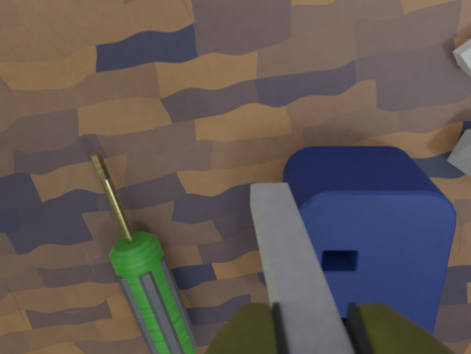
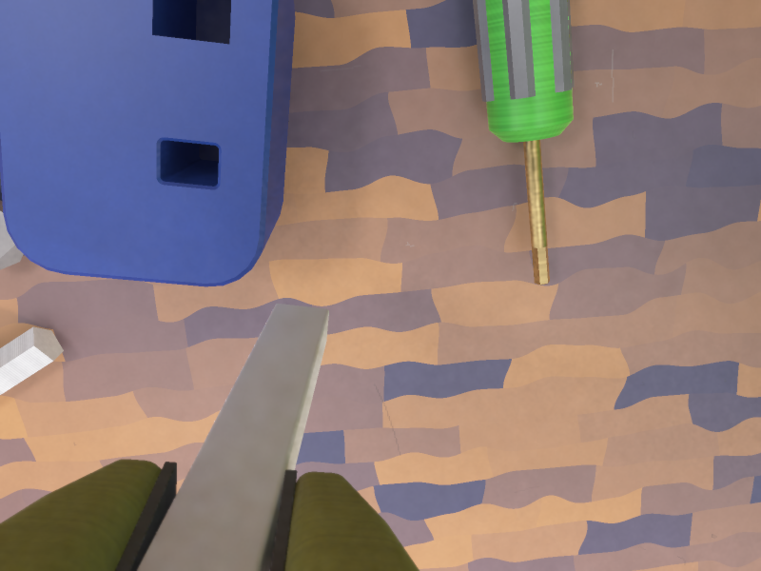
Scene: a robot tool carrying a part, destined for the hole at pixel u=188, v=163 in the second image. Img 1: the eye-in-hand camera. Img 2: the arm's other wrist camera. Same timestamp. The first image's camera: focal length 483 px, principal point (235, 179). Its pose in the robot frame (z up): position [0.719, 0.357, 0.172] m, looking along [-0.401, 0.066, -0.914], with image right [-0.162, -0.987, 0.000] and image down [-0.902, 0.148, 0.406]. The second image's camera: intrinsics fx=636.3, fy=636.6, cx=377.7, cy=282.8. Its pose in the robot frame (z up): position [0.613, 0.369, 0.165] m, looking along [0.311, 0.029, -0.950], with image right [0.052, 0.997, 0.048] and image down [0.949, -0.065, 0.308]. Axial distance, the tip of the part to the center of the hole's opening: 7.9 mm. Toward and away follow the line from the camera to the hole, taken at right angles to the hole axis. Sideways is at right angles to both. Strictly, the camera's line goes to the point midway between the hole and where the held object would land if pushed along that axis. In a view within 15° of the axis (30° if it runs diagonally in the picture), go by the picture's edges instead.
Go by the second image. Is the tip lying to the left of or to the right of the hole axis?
Right

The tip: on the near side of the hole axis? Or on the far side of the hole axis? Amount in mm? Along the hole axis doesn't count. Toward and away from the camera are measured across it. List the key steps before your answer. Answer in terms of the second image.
The second image: tip at (300, 324), hole at (188, 163)
The first image: tip at (268, 195), hole at (339, 262)
Let g be the gap along the axis, d the offset away from the second image's camera, and s the offset to the right in the second image
s ≈ 33.9 mm
In the second image it looks -2.2 mm out along the axis: 0.27 g + 0.84 d - 0.48 s = -2.2
In the first image it looks -23.5 mm out along the axis: 0.58 g - 0.55 d - 0.6 s = -23.5
Solving: g = 8.0 mm, d = 14.2 mm
Answer: Far side, 14.2 mm

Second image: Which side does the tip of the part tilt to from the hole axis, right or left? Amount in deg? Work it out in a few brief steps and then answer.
Tip at (300, 324)
50 mm back along its center line: (245, 472)
If it were straight, that would be at (273, 476)
The difference has a component of 24.8 px left
At about 8.1 px/mm, that's 24.8 / 8.1 = 3.1 mm
Its tail end leans asin(3.1 / 50) = 4° that way, so its tip points right
Answer: Right, 4 degrees

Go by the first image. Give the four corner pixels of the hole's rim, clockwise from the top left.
(323, 251), (357, 251), (355, 272), (321, 272)

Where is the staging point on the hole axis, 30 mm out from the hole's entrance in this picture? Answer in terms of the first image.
(361, 325)

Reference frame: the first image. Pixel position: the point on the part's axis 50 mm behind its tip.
(303, 310)

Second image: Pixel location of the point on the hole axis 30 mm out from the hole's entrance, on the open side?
(140, 190)

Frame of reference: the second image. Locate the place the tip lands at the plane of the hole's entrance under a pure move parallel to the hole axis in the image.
(303, 310)

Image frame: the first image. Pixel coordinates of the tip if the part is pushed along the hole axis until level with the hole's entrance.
(267, 183)
